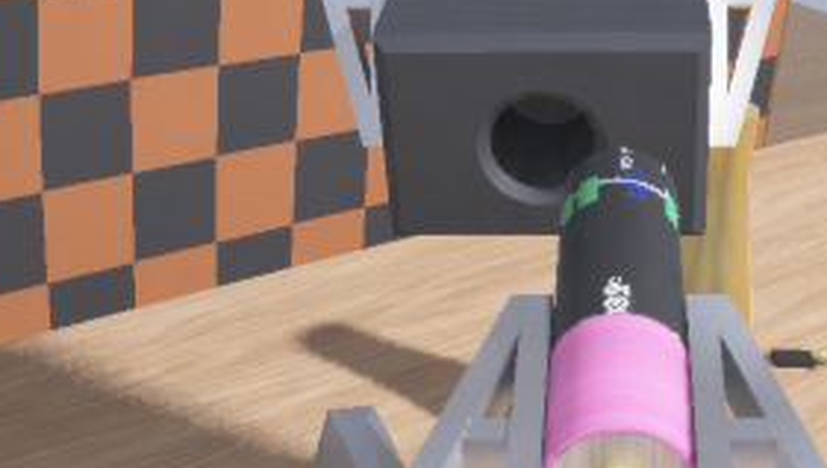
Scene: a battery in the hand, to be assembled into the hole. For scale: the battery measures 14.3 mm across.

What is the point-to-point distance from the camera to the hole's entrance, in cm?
18.0 cm

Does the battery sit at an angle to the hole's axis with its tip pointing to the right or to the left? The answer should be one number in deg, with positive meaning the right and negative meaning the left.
0

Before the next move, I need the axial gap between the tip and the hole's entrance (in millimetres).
18.8 mm

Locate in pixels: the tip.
(619, 197)

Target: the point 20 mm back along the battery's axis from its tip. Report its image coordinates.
(619, 293)

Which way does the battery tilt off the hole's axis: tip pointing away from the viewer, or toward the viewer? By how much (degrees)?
0°

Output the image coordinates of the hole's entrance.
(542, 149)

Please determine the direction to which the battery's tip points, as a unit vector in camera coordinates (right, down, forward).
[0.02, -0.56, 0.83]

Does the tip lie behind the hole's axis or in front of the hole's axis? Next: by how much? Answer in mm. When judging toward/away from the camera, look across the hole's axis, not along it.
in front, 4.6 mm

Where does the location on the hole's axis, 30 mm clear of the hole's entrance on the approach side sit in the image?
(530, 276)

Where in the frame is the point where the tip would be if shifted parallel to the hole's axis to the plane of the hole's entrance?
(619, 124)
